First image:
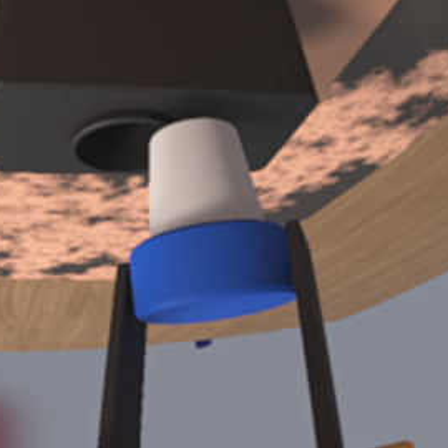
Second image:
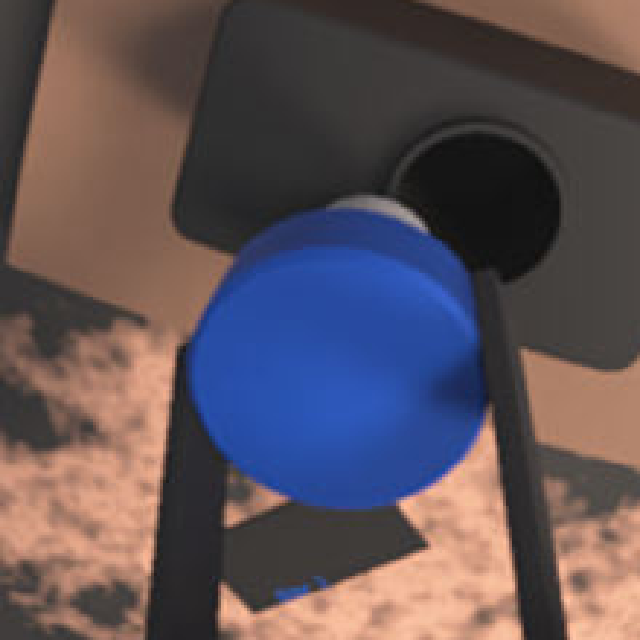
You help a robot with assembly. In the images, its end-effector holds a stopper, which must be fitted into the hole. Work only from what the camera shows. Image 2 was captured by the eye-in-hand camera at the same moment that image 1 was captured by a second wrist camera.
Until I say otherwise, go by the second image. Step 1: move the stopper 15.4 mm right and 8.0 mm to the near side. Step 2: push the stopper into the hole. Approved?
Yes. It's already straight, so go ahead.
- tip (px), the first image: (193, 140)
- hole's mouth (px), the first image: (126, 149)
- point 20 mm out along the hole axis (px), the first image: (134, 226)
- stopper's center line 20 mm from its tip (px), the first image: (206, 223)
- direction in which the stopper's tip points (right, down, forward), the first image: [-0.15, -0.87, 0.47]
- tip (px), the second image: (366, 259)
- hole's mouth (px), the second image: (477, 213)
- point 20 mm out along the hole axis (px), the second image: (478, 269)
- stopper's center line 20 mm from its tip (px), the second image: (353, 318)
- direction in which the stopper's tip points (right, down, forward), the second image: [0.11, -0.21, 0.97]
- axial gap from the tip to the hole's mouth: 3.5 mm
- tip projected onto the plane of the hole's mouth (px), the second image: (369, 250)
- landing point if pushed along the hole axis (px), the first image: (191, 126)

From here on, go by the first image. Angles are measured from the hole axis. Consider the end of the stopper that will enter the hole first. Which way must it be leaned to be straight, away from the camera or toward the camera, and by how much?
Away from the camera, 1.8°

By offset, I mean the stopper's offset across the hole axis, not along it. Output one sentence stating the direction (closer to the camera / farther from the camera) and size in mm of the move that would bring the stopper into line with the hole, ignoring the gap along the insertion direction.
Move it 6.9 mm farther from the camera.

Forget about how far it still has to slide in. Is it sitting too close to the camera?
Yes
